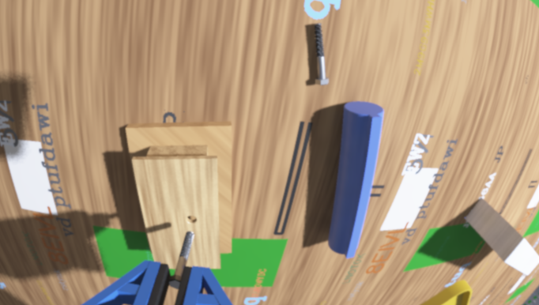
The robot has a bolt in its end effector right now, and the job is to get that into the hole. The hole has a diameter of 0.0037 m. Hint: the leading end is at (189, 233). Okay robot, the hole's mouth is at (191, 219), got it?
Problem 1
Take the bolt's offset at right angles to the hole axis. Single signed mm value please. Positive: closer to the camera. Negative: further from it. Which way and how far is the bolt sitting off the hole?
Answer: 1
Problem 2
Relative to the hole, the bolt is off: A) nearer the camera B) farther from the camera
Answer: A
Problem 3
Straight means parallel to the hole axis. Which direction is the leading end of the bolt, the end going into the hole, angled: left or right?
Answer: right
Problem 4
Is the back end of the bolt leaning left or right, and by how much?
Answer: Left, 8°
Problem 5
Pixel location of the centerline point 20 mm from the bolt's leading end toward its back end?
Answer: (178, 278)
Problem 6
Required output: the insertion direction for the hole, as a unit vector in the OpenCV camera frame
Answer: [-0.08, -0.42, 0.91]
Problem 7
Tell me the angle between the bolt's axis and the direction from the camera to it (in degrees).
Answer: 46 deg
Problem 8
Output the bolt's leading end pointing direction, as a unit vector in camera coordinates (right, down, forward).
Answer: [0.06, -0.41, 0.91]
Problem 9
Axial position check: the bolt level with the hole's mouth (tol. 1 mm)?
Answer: No
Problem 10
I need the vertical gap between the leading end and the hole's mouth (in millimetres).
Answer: 9 mm
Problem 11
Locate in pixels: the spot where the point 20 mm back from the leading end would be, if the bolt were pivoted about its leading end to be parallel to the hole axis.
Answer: (186, 278)
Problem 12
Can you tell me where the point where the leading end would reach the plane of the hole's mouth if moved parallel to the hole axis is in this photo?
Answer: (191, 217)
